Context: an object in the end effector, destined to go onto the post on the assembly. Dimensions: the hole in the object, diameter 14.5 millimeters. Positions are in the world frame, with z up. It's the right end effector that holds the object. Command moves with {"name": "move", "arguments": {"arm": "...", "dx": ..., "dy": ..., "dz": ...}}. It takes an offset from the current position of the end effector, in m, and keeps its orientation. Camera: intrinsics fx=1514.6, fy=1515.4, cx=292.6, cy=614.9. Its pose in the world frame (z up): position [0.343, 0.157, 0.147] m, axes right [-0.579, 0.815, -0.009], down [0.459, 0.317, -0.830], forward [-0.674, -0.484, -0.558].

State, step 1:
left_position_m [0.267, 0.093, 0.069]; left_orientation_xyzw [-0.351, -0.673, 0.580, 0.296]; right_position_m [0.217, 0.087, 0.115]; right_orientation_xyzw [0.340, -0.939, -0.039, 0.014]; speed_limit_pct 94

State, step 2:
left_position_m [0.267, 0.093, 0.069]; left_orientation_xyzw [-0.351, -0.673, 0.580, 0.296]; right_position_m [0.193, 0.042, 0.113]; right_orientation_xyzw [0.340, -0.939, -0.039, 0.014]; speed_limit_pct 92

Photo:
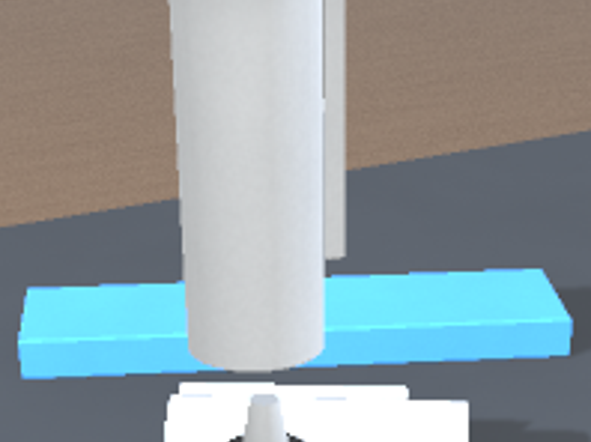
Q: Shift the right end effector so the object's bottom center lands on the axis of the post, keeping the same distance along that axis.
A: {"name": "move", "arguments": {"arm": "right", "dx": 0.003, "dy": 0.003, "dz": 0.000}}
